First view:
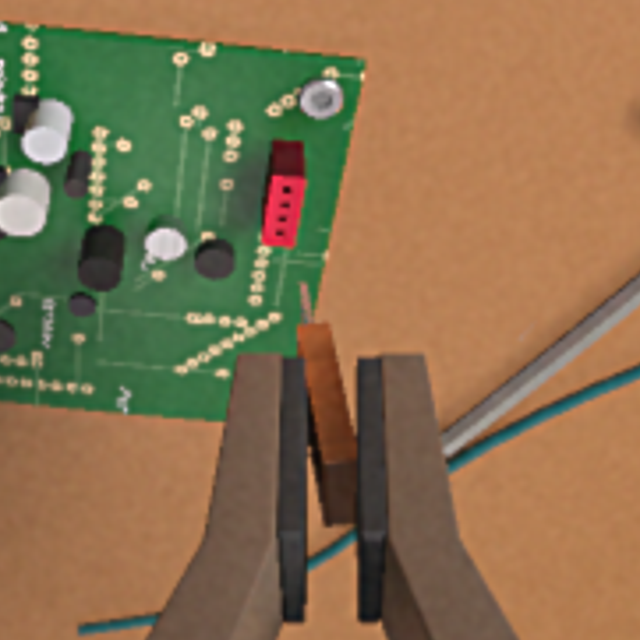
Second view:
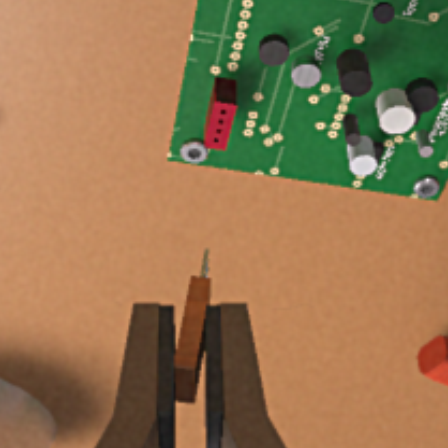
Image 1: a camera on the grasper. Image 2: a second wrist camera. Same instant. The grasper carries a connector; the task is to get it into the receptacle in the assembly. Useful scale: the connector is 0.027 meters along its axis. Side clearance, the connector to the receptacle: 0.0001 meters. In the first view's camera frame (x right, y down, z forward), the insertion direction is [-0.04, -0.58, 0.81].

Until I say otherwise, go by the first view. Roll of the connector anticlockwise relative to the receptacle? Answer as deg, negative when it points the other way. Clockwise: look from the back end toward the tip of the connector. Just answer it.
9

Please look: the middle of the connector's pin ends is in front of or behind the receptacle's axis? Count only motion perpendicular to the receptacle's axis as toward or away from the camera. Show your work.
The first view: tip at [303, 309], receptacle at [283, 212]
The second view: tip at [206, 264], receptacle at [220, 126]
Let g be the gap along the axis, d the offset away from the first view's camera, and s the offset to the right in the first view
s ≈ 1.9 mm
In the first view it looks 11.1 mm out along the axis: 0.62 g + 0.78 d - 0.01 s = 11.1
In the second view it looks 25.3 mm out along the axis: 0.64 g - 0.77 d = 25.3
Solving: g = 29.0 mm, d = -8.8 mm
Answer: In front

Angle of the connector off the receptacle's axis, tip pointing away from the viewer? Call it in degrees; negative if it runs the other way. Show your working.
If it were straight, the connector would be seen about 43° from end-on
It's seen about 45° from end-on
Its back end leans 45 - 43 = 2° away from the viewer, so its tip points toward the viewer
Answer: -2

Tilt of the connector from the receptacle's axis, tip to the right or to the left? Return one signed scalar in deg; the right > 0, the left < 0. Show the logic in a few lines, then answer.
Tip at [303, 309]
20 mm back along its center line: [330, 442]
If it were straight, that would be at [310, 440]
The difference has a component of 20.4 px to the right
At about 9.77 px/mm, that's 20.4 / 9.77 = 2.1 mm
Its back end leans asin(2.1 / 20) = 6° that way, so its tip points to the left
Answer: -6
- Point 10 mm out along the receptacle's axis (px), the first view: [285, 260]
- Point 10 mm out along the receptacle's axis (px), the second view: [219, 159]
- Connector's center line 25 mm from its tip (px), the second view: [186, 376]
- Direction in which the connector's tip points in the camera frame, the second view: [0.16, -0.66, 0.73]
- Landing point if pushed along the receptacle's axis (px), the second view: [210, 158]
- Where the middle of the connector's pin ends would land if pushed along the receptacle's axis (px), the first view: [295, 160]
